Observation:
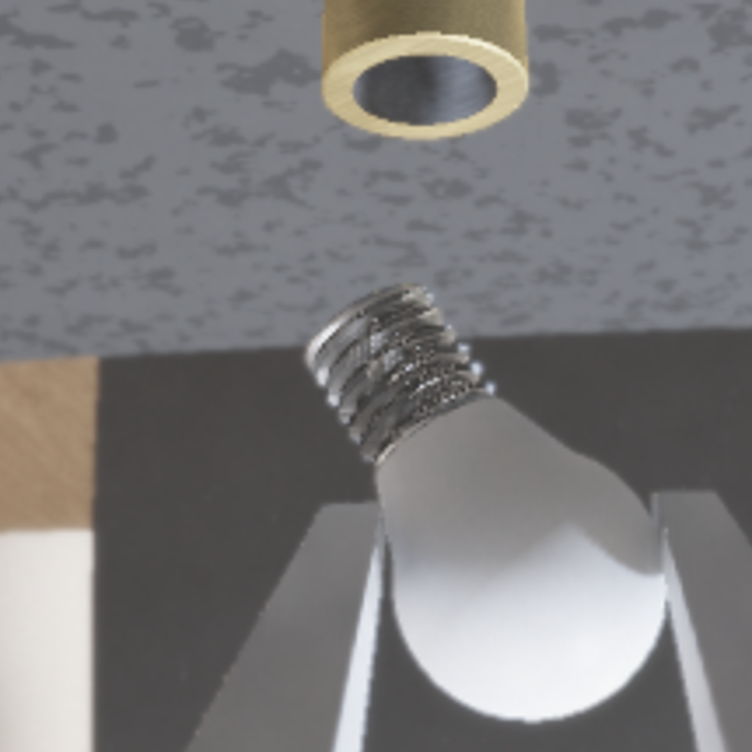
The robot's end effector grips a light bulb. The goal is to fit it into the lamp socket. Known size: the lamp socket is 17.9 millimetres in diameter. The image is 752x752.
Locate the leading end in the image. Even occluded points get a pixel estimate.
(365, 324)

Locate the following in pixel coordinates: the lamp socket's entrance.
(424, 91)

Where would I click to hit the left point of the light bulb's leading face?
(308, 355)

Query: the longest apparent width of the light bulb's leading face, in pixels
131 px

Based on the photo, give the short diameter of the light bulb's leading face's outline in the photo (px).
49 px

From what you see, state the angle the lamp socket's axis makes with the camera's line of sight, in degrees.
60°

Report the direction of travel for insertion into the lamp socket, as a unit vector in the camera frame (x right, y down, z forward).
[-0.04, -0.97, 0.24]

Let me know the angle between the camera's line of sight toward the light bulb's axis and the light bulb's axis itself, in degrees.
68°

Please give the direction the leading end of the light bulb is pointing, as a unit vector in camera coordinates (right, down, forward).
[-0.53, -0.82, 0.22]

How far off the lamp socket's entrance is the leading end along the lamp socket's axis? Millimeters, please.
29 mm

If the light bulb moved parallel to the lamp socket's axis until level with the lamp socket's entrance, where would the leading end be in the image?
(364, 104)

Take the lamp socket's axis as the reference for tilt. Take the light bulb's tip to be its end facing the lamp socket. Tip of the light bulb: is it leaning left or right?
Left.

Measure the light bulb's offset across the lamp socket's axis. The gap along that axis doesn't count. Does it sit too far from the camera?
Yes.

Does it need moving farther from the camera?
No.

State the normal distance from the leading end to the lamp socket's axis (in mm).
8 mm
